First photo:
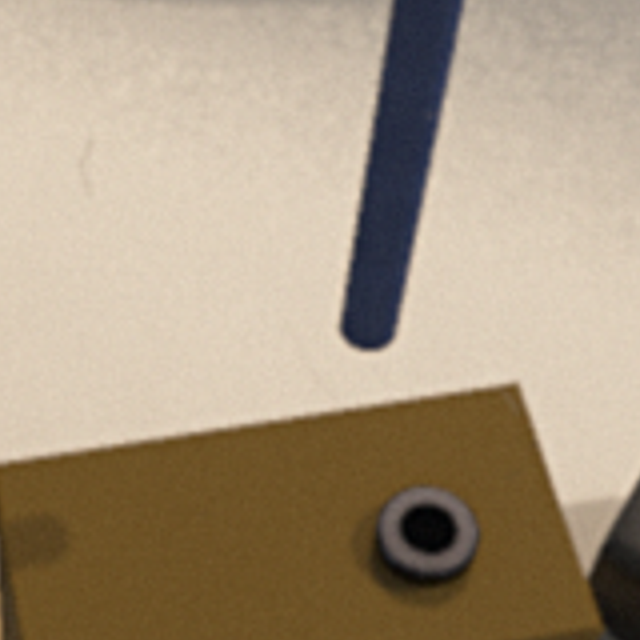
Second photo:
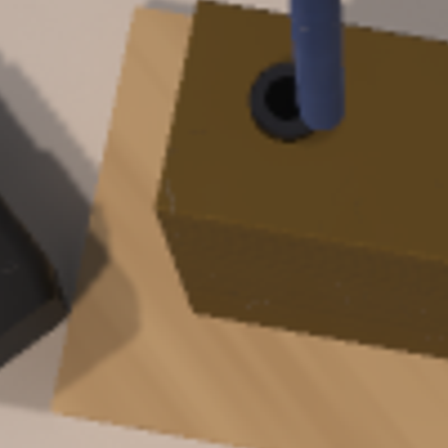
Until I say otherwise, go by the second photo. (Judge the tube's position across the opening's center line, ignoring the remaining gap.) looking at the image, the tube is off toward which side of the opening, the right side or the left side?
the right side
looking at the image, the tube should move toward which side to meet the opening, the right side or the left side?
the left side
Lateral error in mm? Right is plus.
3.9 mm
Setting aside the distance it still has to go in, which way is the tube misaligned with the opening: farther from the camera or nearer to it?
Nearer
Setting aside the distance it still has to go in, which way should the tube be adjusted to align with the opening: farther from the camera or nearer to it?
Farther
